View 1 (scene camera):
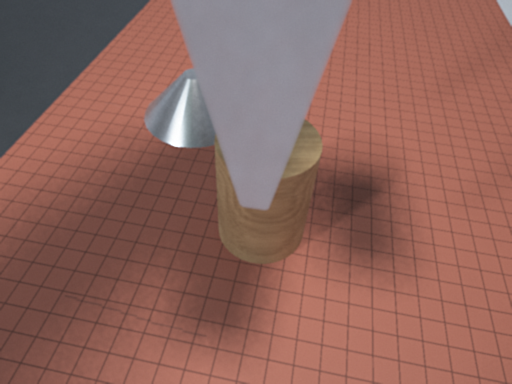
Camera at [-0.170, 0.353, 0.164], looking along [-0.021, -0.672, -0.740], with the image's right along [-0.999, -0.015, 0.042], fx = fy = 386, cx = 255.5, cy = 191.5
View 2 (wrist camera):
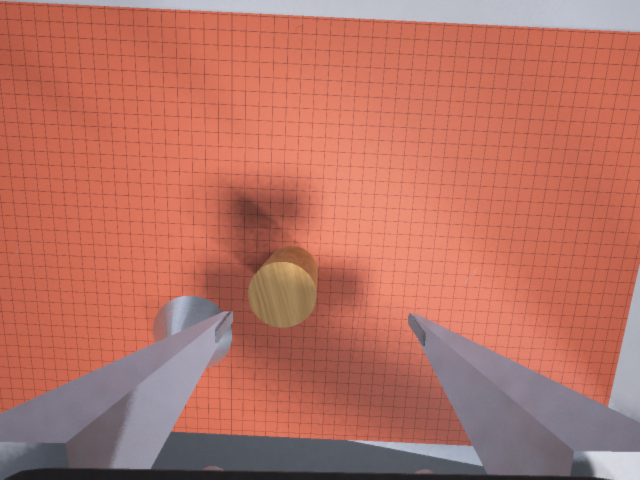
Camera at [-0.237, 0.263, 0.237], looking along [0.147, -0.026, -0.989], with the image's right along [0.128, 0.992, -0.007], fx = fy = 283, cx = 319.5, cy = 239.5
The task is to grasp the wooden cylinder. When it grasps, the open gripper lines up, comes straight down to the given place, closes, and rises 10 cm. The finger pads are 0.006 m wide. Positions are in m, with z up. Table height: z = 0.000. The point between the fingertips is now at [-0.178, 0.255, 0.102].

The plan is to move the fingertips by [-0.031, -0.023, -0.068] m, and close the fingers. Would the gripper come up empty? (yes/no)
yes

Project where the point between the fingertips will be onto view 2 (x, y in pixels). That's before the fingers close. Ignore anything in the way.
[283, 242]

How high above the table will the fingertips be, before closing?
0.035 m
